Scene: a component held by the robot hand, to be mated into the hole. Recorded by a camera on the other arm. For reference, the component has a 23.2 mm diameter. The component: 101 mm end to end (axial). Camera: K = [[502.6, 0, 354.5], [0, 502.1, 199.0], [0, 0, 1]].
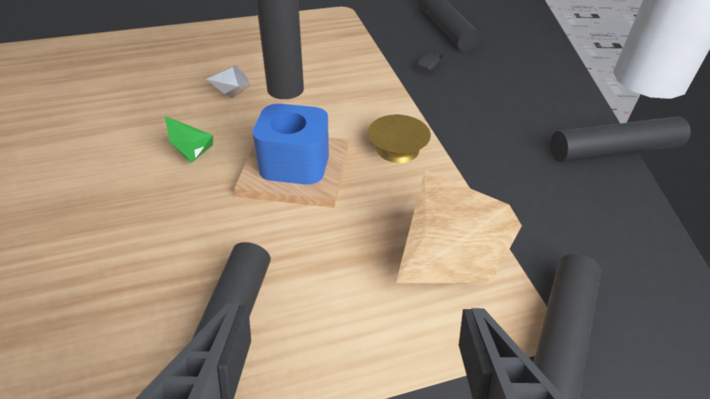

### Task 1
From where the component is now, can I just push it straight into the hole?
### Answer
Yes. It's lined up and straight, so guide it straight in.
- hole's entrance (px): (288, 123)
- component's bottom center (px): (285, 89)
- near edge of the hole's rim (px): (289, 133)
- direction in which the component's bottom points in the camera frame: [-0.02, 0.70, 0.71]
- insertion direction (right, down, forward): [-0.02, 0.71, 0.71]
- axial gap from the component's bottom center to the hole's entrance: 26.4 mm
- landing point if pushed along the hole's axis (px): (288, 123)
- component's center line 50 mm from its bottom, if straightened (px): (278, 12)
